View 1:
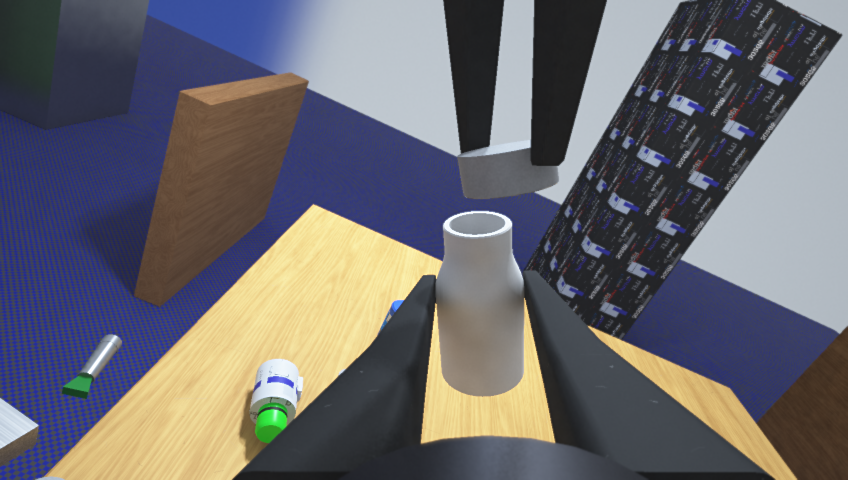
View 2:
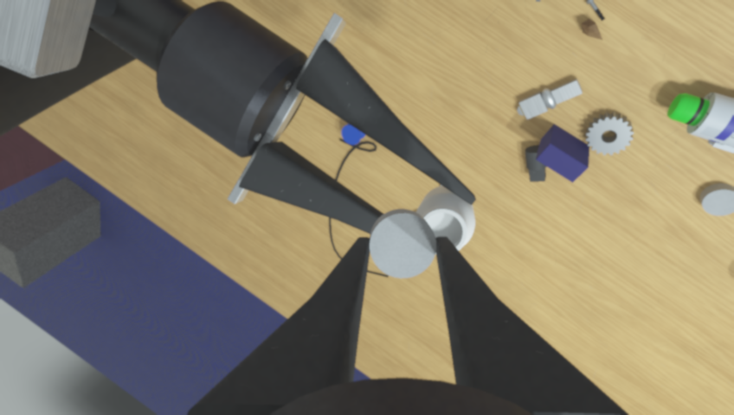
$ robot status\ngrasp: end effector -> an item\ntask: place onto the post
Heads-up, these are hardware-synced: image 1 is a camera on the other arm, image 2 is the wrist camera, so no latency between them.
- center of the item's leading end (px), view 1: [510, 187]
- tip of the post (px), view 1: [477, 223]
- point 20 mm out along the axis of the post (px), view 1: [475, 172]
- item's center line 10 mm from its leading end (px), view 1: [506, 157]
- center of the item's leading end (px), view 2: [401, 239]
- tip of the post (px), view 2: [442, 232]
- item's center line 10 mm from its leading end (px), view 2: [402, 244]
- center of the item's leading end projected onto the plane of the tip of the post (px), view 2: [405, 231]
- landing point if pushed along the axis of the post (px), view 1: [510, 239]

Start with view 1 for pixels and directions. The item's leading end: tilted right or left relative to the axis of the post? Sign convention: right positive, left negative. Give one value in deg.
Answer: 7

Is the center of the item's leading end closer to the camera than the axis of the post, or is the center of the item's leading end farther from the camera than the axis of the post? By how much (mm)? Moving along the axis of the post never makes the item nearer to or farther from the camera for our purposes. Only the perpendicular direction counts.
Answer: closer, 15.6 mm

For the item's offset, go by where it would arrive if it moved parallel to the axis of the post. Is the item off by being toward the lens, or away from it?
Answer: Toward the lens, 15.6 mm.

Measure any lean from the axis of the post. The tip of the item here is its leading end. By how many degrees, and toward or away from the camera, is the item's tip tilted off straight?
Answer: 9 degrees, toward the camera.

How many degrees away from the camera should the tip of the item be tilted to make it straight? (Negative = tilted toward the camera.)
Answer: 9°
